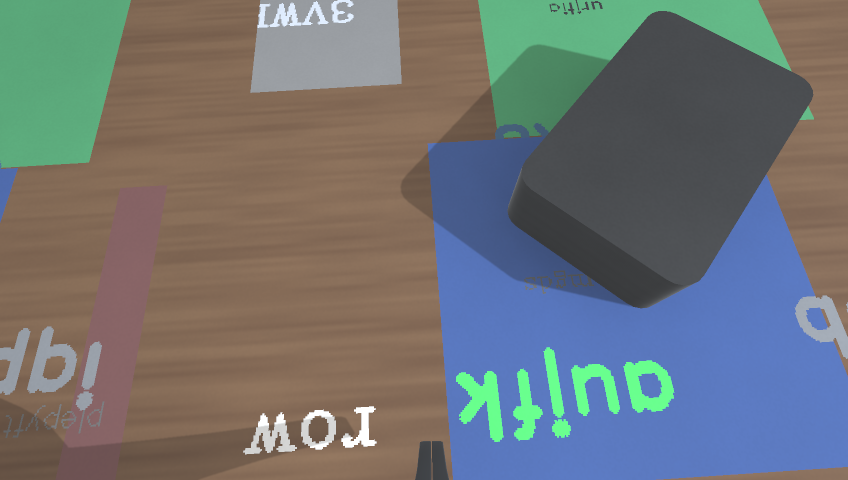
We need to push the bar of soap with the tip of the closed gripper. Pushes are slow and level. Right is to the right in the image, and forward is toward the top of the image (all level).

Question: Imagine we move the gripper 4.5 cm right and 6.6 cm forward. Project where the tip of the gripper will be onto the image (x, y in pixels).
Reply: (593, 180)

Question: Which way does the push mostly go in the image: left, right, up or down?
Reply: up

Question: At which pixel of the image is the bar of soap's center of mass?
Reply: (652, 153)

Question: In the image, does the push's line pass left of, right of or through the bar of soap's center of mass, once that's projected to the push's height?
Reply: Left of it

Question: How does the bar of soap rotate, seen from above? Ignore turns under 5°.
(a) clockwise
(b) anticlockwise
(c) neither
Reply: a

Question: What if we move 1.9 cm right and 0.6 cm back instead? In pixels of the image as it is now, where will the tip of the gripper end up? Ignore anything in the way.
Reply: (521, 478)

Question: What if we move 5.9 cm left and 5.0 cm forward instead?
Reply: (203, 237)

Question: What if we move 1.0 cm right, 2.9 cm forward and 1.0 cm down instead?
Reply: (468, 325)

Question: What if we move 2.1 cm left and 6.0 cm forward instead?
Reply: (351, 202)
